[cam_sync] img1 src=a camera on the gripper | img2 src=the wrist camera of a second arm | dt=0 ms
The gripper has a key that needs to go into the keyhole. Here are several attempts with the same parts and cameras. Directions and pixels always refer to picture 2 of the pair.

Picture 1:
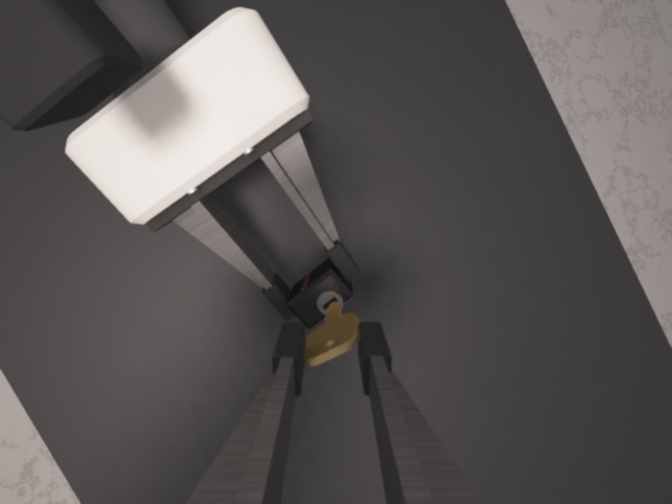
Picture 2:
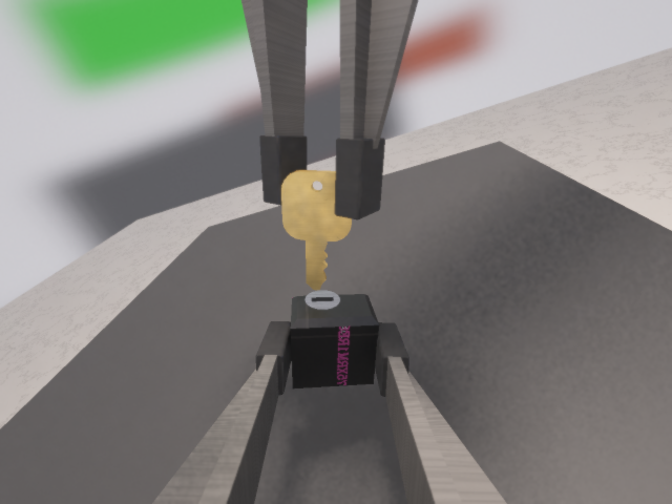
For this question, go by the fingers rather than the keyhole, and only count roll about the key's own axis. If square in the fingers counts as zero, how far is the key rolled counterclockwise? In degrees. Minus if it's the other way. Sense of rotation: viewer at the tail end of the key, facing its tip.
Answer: 28

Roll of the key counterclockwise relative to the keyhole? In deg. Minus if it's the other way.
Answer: -11

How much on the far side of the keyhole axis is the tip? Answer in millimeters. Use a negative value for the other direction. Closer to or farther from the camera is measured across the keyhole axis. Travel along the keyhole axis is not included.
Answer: 0

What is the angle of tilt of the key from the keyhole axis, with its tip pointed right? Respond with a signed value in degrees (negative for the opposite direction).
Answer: 0

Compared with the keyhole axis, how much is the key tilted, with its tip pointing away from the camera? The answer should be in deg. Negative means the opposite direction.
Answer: 0

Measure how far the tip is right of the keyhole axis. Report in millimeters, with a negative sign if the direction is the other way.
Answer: -2

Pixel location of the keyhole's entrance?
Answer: [322, 299]

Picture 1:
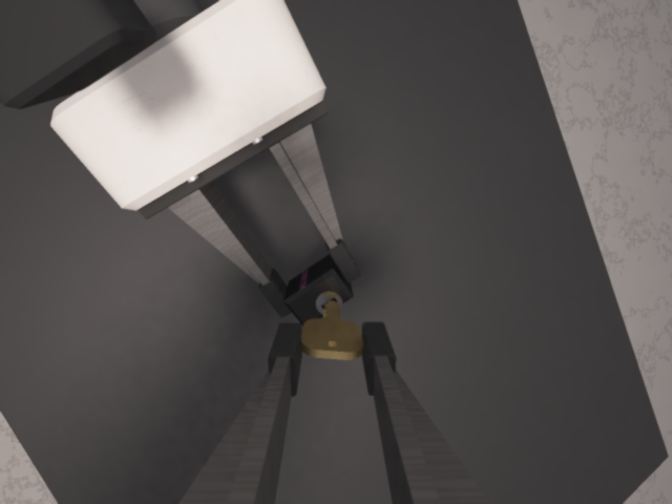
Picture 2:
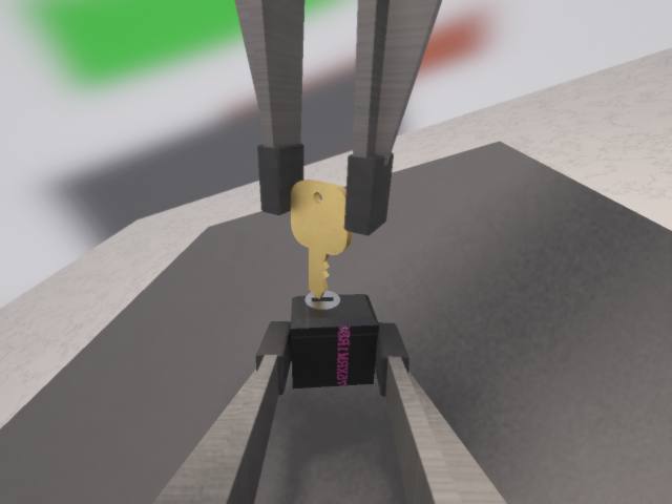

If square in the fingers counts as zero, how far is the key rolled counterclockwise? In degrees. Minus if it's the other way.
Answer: -6

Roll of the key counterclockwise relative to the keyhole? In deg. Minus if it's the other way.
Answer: -40

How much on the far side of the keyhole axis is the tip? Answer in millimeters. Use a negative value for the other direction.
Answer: 0

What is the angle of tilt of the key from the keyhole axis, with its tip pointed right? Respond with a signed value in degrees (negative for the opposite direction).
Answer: -1

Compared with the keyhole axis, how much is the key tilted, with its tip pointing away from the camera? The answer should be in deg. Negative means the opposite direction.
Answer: 2

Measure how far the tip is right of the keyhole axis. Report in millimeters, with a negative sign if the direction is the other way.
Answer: -2

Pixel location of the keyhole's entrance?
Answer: [322, 299]
